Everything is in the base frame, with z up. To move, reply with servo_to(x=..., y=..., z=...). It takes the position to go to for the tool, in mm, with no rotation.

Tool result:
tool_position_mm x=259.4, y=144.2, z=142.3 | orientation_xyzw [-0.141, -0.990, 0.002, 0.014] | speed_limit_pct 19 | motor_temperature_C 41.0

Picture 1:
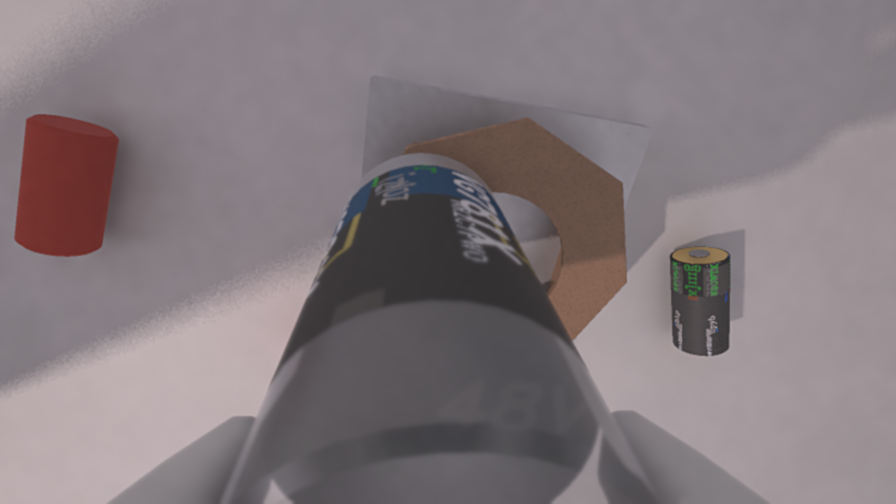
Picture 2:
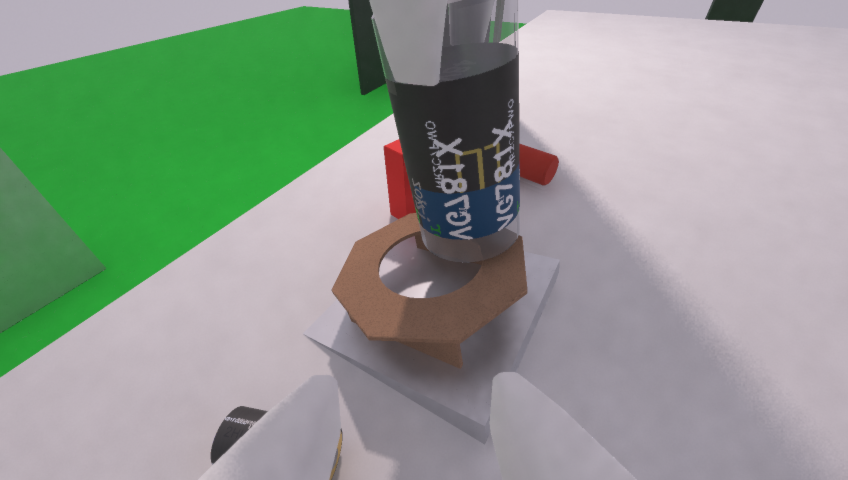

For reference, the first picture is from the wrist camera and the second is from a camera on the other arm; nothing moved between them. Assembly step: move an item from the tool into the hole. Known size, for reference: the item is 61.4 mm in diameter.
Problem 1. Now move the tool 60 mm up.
servo_to(x=259.4, y=144.2, z=202.3)
